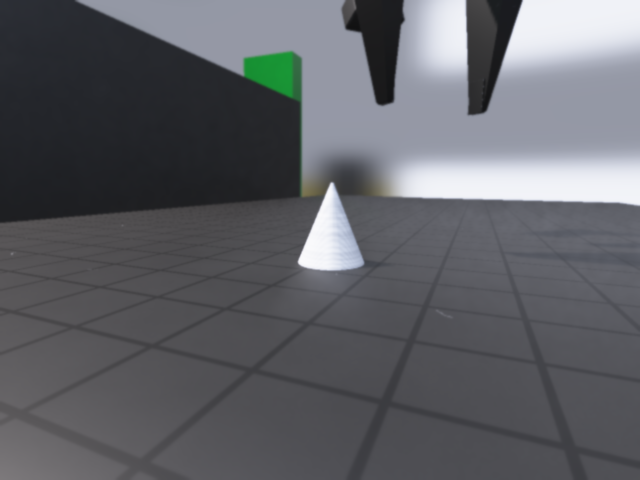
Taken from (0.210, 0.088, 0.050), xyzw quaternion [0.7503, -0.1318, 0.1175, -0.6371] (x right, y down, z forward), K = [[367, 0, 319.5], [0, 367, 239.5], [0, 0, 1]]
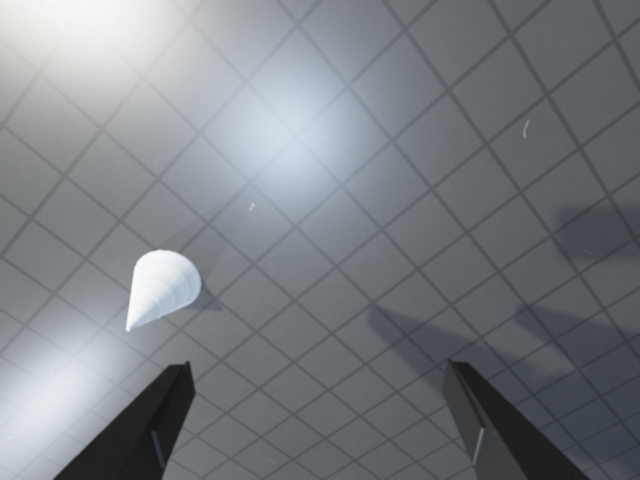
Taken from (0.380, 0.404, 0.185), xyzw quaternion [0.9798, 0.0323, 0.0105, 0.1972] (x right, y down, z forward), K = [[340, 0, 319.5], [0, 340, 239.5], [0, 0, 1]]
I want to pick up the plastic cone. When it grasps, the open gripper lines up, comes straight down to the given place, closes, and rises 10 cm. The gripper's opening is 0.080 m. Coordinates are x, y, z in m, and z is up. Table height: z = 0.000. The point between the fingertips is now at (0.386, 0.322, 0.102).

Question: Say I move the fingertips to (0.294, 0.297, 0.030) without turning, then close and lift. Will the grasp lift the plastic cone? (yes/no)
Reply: yes

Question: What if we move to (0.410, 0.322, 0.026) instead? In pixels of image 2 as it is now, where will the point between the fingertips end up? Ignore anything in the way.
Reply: (364, 269)

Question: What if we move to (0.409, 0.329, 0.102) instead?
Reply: (394, 362)
